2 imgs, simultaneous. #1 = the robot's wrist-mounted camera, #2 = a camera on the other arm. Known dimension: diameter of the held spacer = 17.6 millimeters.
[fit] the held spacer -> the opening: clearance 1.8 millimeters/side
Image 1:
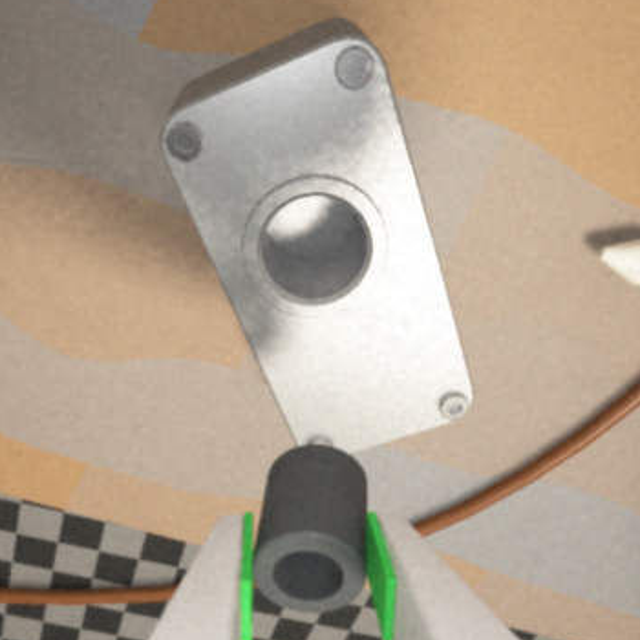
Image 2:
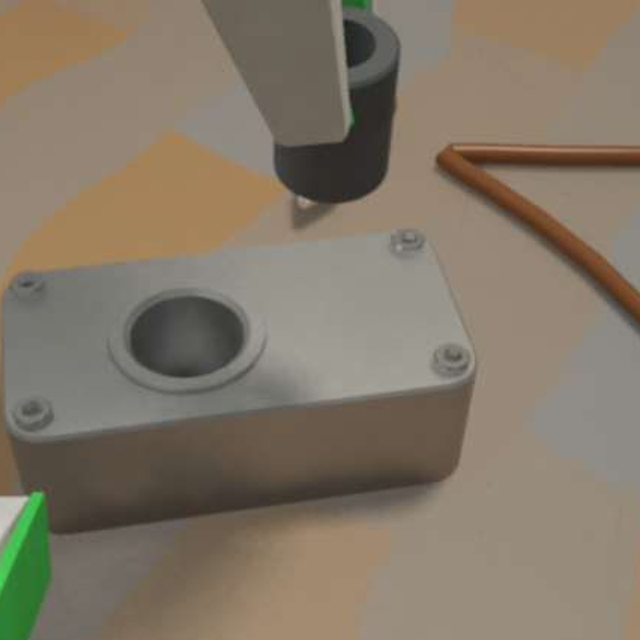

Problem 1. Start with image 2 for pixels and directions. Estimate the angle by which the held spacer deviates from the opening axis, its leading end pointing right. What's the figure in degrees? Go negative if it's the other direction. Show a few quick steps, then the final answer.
Leading end at (330, 162)
10 mm back along its center line: (333, 111)
If it were straight, that would be at (333, 105)
The difference has a component of 0.4 px left
At about 6.86 px/mm, that's 0.4 / 6.86 = 0.1 mm
Its tail end leans asin(0.1 / 10) = 1° that way, so its leading end points right
Answer: 1

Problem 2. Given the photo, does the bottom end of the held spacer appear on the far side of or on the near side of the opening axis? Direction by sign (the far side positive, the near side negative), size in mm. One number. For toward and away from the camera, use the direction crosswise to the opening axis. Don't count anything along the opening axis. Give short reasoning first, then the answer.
Image 2: leading end at (330, 162), opening at (186, 331)
Image 1: leading end at (317, 484), opening at (314, 251)
Let g be the gap along the axis, d the offset away from image 2's camera, and s the offset to the right in image 2
s ≈ 24.7 mm
In image 2 it looks 23.8 mm out along the axis: 0.71 g + 0.7 d - 0.06 s = 23.8
In image 1 it looks -5.6 mm across the axis (right is positive): 1.0 d + 0.06 s = -5.6
Solving: g = 42.6 mm, d = -7.1 mm
Answer: -7.1

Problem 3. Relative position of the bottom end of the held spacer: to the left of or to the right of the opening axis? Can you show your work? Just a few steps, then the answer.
Leading end at (330, 162), opening at (186, 331)
Gap along the axis ≈ 42.8 mm
Pushed straight in, it lands at (322, 356)
Its miss has a component of 135.3 px right
Scale that way ≈ 5.47 px/mm
Offset = 135.3 / 5.47 = 24.7 mm
Answer: Right

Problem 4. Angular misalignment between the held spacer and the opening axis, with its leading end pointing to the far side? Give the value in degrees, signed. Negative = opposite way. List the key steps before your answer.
Leading end at (330, 162)
10 mm back along its center line: (333, 111)
If it were straight, that would be at (333, 105)
The difference has a component of 4.8 px to the near side
At about 4.03 px/mm, that's 4.8 / 4.03 = 1.2 mm
Its tail end leans asin(1.2 / 10) = 7° that way, so its leading end points to the far side
Answer: 7
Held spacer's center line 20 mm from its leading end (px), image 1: (308, 567)
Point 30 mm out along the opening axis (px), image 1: (324, 317)
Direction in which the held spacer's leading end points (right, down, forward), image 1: [0.11, -0.61, 0.79]
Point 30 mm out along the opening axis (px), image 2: (175, 201)
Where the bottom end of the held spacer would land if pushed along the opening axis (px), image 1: (306, 364)

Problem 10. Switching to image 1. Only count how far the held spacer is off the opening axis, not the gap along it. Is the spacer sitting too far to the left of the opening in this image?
Yes

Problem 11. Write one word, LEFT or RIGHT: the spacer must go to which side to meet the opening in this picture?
RIGHT
